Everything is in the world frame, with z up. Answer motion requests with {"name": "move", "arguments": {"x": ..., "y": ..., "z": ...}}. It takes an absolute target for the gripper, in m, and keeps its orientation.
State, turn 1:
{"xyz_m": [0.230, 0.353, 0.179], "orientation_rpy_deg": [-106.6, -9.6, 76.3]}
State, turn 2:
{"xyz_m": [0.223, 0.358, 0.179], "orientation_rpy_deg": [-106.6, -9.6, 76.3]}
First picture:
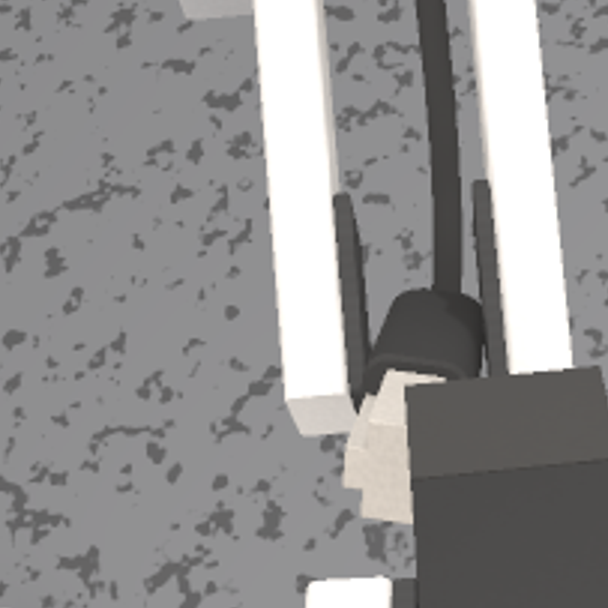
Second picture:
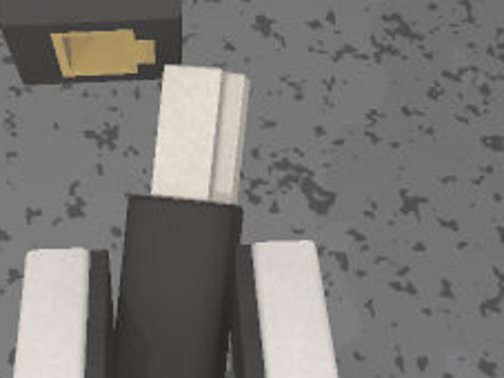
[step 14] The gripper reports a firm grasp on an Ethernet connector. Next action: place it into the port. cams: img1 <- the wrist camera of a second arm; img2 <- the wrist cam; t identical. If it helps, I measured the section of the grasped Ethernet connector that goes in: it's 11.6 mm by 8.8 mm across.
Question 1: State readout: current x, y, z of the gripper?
[0.223, 0.358, 0.179]

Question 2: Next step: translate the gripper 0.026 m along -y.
{"name": "move", "arguments": {"x": 0.223, "y": 0.332, "z": 0.179}}
